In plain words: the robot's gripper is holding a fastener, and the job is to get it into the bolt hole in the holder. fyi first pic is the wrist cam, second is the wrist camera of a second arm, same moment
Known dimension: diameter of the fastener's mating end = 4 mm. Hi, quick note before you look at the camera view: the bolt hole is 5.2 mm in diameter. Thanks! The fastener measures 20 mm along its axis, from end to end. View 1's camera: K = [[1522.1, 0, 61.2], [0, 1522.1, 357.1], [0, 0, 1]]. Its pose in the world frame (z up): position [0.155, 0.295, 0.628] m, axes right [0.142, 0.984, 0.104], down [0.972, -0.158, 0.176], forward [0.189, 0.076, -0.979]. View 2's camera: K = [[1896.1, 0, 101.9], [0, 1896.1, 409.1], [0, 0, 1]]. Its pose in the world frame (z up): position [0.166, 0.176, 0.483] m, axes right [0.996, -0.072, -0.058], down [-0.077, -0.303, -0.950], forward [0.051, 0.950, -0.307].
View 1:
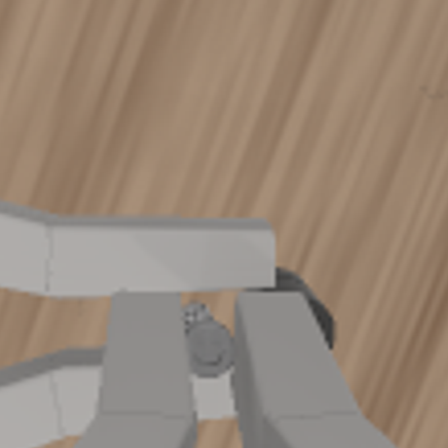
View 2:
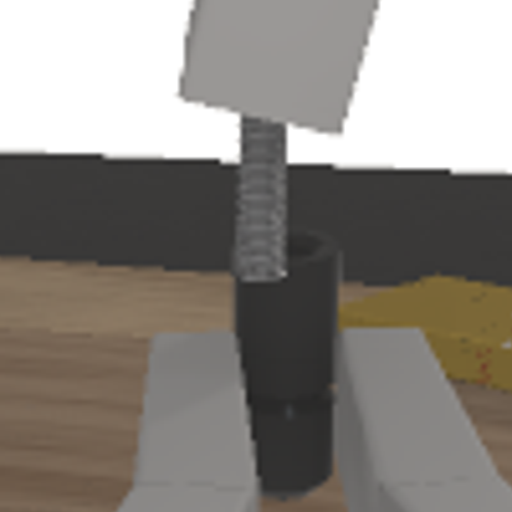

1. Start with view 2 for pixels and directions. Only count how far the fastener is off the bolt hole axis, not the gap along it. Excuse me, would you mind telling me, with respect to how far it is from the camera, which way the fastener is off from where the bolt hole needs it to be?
Too near the camera
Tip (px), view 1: (195,317)
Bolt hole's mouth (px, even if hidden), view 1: (298,333)
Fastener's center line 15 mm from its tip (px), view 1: (204,342)
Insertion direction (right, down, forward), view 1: [0.01, -0.22, 0.98]
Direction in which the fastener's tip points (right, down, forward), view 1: [0.01, -0.22, 0.98]
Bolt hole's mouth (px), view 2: (286,245)
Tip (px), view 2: (260,274)
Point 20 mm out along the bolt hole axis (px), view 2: (291,20)
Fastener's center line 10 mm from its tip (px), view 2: (262,157)
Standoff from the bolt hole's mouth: 2.1 mm
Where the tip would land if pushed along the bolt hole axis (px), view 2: (260,298)
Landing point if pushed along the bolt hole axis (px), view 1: (194,313)
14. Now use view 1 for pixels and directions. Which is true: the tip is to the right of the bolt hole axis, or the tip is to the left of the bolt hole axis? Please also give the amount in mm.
13.1 mm left
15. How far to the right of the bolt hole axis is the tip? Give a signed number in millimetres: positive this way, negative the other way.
-13.1
